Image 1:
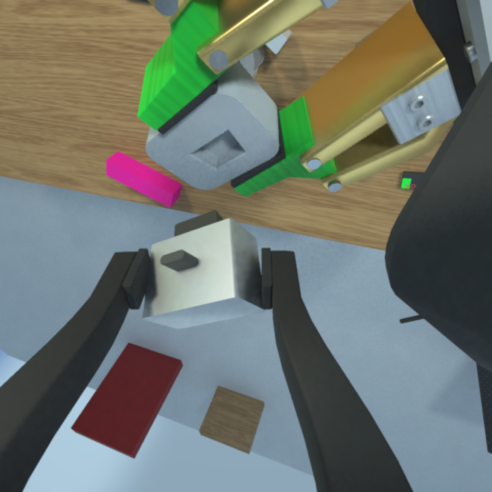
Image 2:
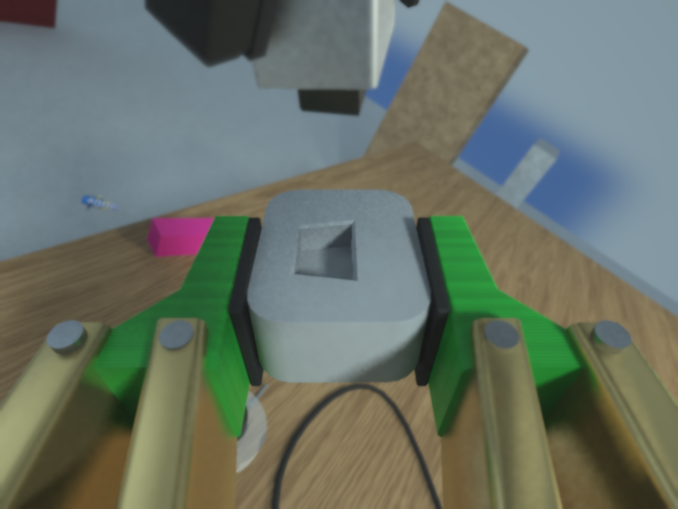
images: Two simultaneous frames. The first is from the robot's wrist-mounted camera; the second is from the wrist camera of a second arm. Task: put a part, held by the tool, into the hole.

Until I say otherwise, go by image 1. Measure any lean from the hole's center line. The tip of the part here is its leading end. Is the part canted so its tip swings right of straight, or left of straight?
Left
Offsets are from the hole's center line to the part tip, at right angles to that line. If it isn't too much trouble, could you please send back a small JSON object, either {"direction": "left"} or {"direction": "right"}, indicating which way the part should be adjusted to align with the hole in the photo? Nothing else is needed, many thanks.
{"direction": "right"}
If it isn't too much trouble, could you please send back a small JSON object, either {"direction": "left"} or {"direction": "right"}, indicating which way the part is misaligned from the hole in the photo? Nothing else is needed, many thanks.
{"direction": "left"}
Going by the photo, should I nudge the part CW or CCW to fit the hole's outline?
Nudge it 10° CCW.
